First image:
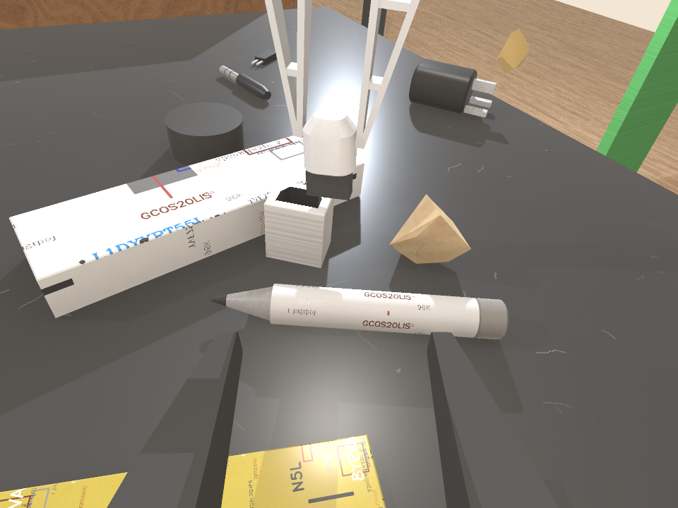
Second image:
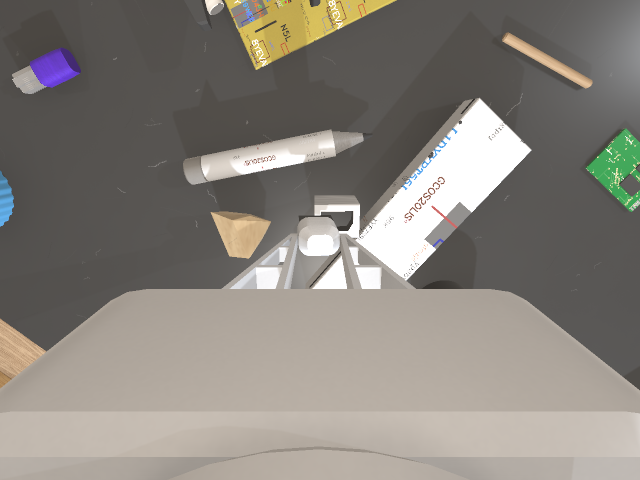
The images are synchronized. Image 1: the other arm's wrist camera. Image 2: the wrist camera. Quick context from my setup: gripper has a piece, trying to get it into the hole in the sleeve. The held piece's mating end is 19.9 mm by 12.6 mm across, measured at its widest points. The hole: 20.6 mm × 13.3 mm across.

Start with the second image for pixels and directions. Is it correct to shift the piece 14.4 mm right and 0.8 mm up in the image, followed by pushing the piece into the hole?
No. Swing the piece's rear end 5° left, pivoting on its tip. Then make that move, and push it straight in.
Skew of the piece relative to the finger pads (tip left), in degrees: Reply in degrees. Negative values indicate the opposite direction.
+5
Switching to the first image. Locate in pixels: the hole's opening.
(300, 196)
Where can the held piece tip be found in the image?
(330, 191)
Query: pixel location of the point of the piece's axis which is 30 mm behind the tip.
(330, 130)
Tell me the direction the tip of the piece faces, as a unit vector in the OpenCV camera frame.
[0.00, 0.77, 0.64]
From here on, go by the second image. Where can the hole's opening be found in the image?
(337, 221)
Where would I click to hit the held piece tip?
(314, 225)
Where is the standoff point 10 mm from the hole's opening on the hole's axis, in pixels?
(338, 225)
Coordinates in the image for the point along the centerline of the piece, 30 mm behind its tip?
(319, 240)
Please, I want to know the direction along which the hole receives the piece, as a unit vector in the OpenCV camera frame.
[-0.01, -0.31, 0.95]
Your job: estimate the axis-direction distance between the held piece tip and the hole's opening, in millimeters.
5.8 mm
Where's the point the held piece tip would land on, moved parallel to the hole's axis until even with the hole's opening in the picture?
(314, 222)
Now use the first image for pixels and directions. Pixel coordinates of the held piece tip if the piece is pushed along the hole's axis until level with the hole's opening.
(330, 201)
